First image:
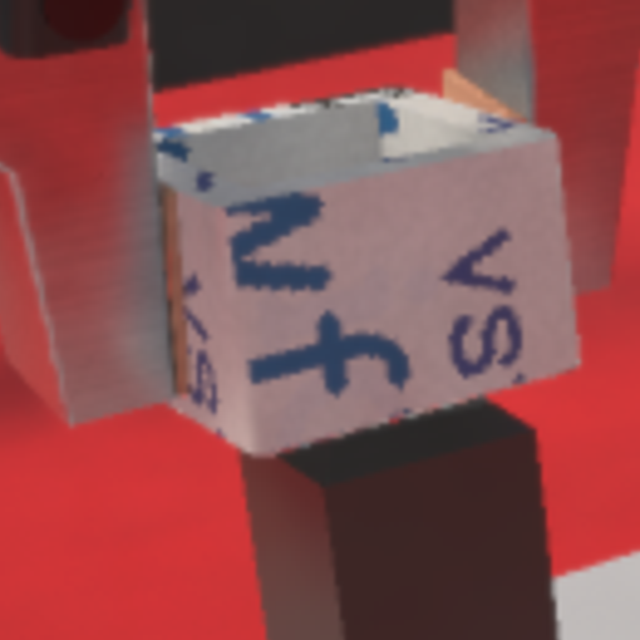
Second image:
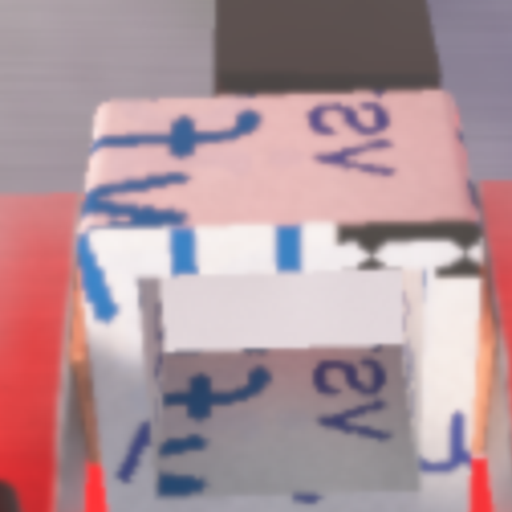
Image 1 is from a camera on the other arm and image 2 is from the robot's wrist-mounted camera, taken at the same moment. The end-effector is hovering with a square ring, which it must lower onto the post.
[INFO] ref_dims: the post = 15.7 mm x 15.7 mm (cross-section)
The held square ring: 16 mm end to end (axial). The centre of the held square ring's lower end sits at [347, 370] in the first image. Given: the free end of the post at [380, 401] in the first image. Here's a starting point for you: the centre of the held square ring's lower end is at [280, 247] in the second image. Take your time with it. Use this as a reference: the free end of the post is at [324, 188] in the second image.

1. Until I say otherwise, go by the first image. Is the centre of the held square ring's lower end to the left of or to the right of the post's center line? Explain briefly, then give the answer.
Leading end at [347, 370], post at [380, 401]
Gap along the axis ≈ 3.7 mm
Pushed straight on, it lands at [353, 421]
Its miss has a component of 29.3 px left
Scale that way ≈ 14.99 px/mm
Offset = 29.3 / 14.99 = 2.0 mm
So: left
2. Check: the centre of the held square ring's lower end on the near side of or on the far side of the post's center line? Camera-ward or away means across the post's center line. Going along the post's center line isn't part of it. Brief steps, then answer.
The first image: leading end at [347, 370], post at [380, 401]
The second image: leading end at [280, 247], post at [324, 188]
Let g be the gap along the axis, d the offset away from the first image's camera, and s the offset to the right in the first image
s ≈ -2.0 mm
In the first image it looks 2.3 mm out along the axis: 0.95 g + 0.32 d = 2.3
In the second image it looks 3.8 mm out along the axis: 0.51 g - 0.77 d + 0.39 s = 3.8
Solving: g = 3.6 mm, d = -3.6 mm
So: near side
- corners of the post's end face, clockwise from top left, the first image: [268, 400], [422, 362], [494, 402], [335, 443]
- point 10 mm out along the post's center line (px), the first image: [362, 264]
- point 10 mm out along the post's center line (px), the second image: [330, 266]
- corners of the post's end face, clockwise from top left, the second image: [242, 112], [413, 114], [402, 259], [240, 258]
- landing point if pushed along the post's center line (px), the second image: [279, 219]
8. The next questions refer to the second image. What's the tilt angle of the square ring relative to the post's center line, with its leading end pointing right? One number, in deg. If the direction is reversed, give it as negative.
0
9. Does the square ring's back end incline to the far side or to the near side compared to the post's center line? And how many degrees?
0°
